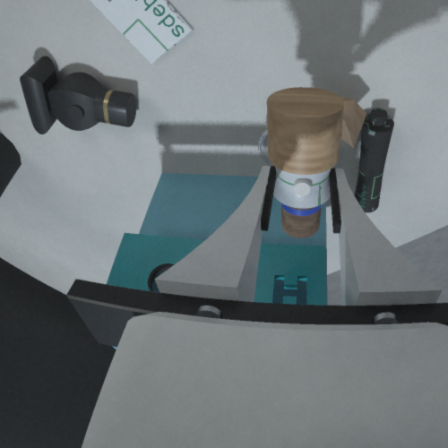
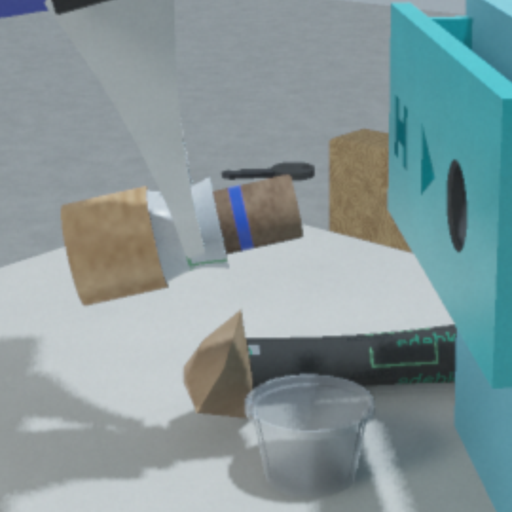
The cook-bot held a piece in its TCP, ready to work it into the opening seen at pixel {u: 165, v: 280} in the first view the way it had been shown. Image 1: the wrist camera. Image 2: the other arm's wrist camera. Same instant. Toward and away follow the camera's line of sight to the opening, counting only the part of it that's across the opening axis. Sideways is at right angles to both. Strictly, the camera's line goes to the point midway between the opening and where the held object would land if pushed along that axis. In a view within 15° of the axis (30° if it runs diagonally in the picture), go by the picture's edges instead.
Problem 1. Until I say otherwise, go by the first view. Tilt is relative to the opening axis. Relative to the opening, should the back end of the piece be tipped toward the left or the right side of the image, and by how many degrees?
Toward the left side, 4 degrees

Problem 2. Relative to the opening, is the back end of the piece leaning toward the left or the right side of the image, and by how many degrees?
Toward the right side, 4 degrees

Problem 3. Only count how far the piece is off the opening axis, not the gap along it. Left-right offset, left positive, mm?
-64.6 mm

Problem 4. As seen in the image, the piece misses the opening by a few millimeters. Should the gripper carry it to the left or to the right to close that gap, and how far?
To the left, 64.6 mm

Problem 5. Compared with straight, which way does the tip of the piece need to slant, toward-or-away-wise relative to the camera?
Away from the camera

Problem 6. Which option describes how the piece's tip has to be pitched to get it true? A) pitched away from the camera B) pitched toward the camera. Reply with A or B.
A

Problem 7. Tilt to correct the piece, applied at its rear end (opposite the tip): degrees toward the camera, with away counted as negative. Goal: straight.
10°
